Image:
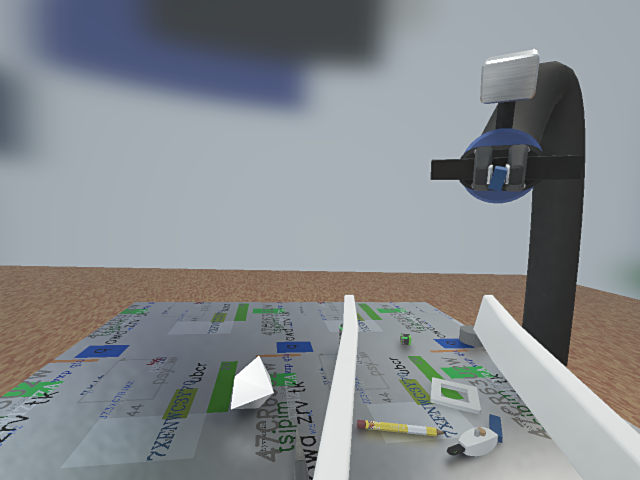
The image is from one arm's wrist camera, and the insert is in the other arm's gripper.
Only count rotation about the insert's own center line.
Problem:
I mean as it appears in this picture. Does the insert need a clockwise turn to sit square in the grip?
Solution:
no
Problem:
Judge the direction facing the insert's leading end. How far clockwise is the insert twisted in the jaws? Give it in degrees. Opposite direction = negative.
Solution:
+13
